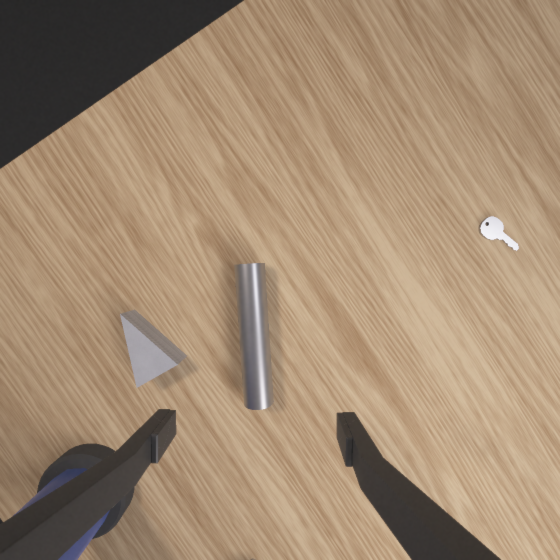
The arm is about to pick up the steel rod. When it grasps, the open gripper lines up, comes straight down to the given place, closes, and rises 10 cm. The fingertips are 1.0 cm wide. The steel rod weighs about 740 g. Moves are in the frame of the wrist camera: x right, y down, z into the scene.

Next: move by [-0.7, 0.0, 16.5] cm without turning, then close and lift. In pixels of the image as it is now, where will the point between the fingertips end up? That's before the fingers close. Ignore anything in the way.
[263, 337]

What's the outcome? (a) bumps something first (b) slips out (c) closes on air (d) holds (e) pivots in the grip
d

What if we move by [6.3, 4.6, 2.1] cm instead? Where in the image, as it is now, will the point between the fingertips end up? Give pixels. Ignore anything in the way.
[391, 496]

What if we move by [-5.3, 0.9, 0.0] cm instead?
[124, 444]
